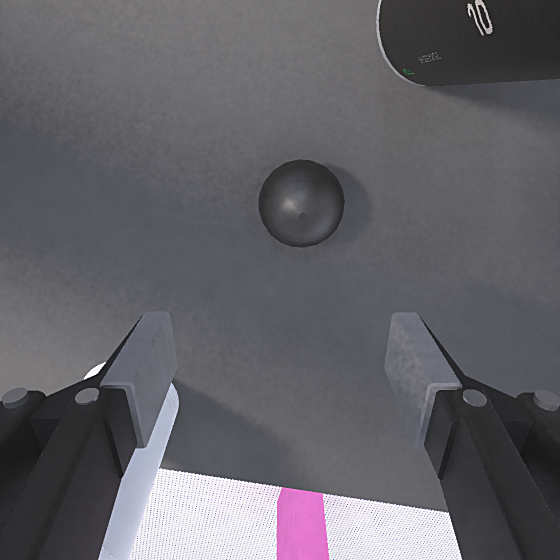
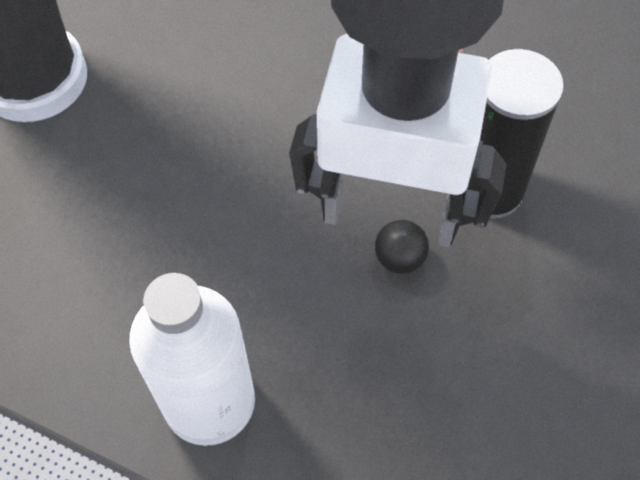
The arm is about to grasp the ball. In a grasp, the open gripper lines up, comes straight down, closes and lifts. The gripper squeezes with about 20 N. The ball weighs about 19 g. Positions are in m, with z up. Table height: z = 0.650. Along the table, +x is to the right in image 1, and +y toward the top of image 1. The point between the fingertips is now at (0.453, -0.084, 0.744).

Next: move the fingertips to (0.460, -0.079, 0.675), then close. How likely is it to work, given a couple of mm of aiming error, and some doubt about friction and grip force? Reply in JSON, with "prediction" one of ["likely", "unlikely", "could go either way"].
{"prediction": "could go either way"}
